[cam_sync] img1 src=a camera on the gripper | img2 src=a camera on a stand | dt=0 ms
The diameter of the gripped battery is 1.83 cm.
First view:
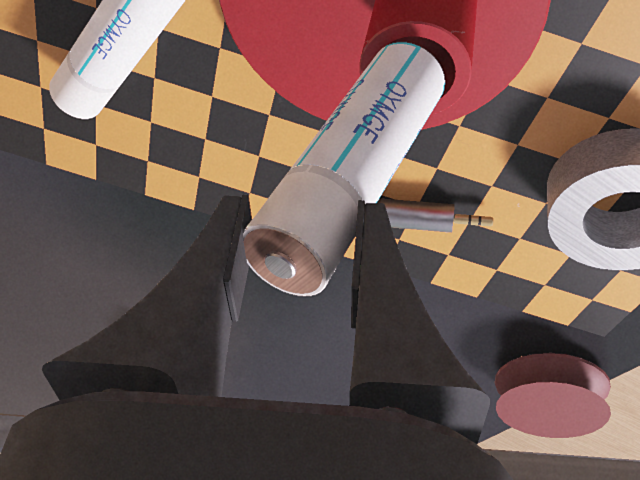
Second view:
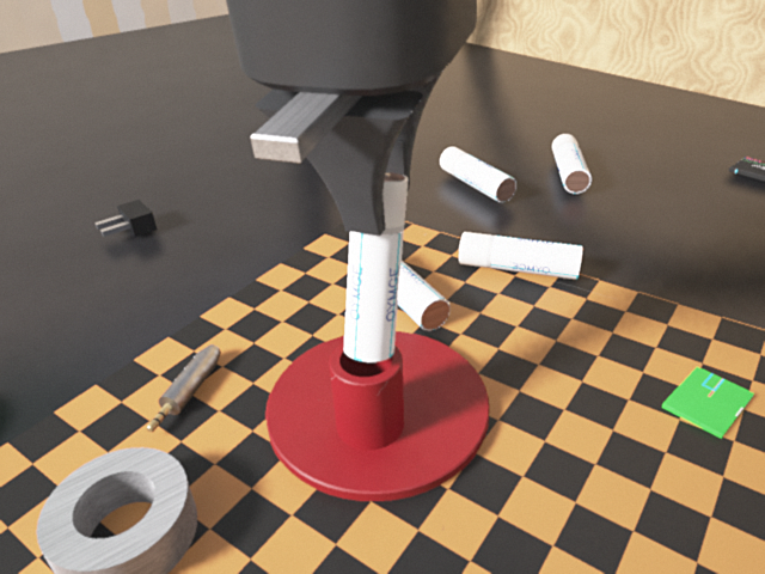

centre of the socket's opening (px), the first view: [414, 72]
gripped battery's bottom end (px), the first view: [408, 76]
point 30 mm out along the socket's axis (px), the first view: [400, 153]
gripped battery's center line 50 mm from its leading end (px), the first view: [317, 210]
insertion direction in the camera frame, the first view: [0.19, -0.74, 0.65]
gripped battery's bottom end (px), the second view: [369, 350]
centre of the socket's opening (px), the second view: [365, 358]
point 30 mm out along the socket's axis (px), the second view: [361, 292]
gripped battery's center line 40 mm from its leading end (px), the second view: [376, 247]
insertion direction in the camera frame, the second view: [0.04, 0.83, 0.55]
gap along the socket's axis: 3 mm
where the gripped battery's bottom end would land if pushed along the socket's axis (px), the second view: [369, 357]
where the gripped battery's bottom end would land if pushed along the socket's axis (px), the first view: [409, 68]

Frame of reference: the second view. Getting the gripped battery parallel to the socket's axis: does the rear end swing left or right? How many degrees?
left, 7 degrees

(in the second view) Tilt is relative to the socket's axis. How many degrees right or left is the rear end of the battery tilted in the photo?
7° right.

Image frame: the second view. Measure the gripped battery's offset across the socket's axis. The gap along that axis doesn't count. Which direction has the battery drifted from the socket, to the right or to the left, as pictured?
It has drifted to the right.

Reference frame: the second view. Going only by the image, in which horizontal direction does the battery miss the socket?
Rightward

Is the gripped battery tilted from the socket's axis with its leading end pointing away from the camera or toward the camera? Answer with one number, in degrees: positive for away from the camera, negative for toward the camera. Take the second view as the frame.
-13

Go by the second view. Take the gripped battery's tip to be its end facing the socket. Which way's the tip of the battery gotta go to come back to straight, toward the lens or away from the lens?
Away

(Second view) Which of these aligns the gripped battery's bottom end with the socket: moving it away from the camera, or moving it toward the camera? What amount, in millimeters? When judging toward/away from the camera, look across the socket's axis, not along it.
toward, 1 mm

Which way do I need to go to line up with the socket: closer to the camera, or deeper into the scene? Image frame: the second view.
Closer to the camera.
